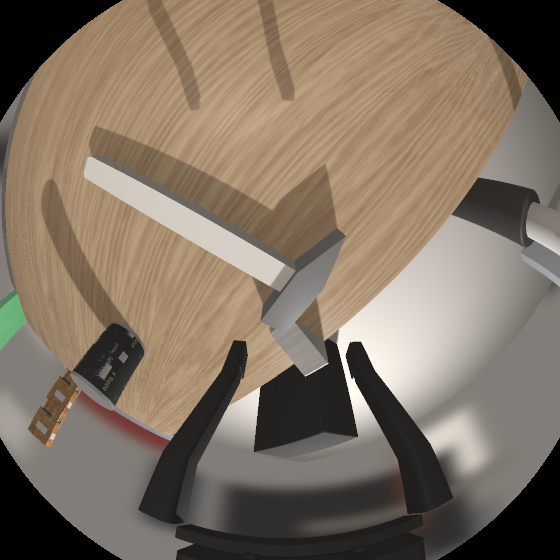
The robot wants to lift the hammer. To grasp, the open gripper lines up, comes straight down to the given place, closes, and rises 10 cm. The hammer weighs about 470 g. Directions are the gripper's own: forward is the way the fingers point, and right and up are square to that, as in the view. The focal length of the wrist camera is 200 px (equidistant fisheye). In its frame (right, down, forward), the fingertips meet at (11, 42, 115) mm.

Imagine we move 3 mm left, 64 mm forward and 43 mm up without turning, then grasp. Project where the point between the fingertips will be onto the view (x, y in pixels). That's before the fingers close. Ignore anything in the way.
(293, 246)

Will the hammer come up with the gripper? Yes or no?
No

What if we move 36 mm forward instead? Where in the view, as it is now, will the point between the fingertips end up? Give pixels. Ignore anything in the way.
(296, 314)

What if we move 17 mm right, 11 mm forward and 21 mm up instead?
(327, 311)

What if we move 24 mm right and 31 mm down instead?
(328, 377)
